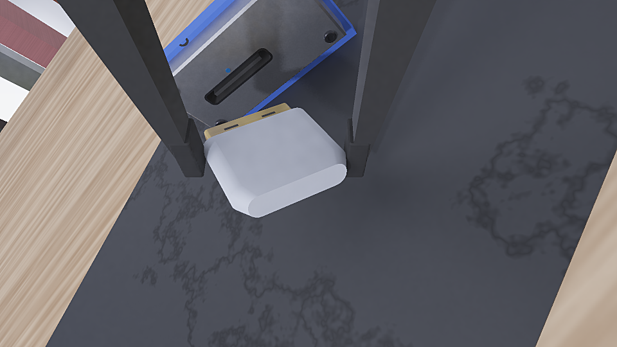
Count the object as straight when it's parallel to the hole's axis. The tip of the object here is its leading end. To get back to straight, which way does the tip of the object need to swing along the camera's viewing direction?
Toward the camera
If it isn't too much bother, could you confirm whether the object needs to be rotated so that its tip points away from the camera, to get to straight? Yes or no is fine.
No
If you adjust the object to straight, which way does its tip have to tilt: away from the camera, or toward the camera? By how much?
Toward the camera, 11 degrees
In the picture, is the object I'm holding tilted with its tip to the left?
Yes
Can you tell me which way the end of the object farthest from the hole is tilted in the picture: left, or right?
Right
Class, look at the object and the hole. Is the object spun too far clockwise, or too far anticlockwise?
clockwise
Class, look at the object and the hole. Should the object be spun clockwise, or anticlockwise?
anticlockwise
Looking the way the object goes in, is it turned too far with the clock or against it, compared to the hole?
With it
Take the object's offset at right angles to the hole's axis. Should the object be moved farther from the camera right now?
Yes
